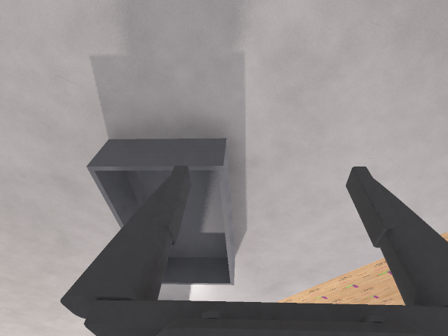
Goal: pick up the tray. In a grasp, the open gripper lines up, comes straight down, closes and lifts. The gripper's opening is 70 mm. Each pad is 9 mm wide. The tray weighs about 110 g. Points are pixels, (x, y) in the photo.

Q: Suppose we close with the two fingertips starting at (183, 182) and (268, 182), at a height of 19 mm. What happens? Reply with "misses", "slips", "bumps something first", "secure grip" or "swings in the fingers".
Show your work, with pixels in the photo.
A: Way in: clear.
The fingers overlap it by 15 mm from their tips.
Width at the pads: 3 mm
Once gripped, the pads press on it head-on.
Weight: about 110 g
Center of mass: (183, 219), 76 mm horizontally from the middle of where it's gripped
The pads can hold that.
Answer: secure grip
